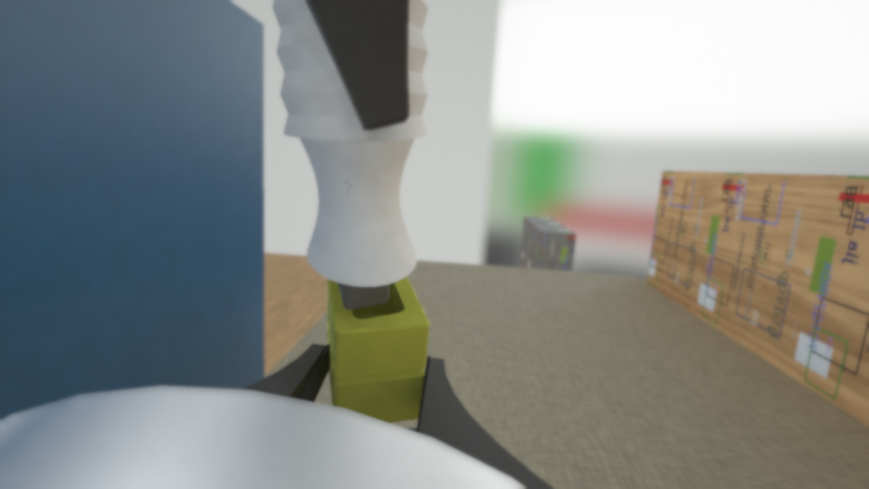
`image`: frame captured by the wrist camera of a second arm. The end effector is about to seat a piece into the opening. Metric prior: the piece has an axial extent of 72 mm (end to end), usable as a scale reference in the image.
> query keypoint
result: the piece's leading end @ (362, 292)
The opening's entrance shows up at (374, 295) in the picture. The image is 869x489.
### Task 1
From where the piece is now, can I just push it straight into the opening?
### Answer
Not yet. Swing the piece's rear end 4° to the right and 5° toward the viewer, pivoting on its tip. Shift the piece 2 mm to the right and 1 mm away from the viewer. Then slide it straight in.
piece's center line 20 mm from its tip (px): (358, 194)
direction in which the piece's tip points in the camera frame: [-0.01, 0.96, 0.30]
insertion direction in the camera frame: [-0.08, 0.92, 0.37]
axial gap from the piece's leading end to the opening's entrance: 1 mm
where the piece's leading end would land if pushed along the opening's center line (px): (362, 296)
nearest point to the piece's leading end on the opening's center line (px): (374, 291)
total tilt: 7°
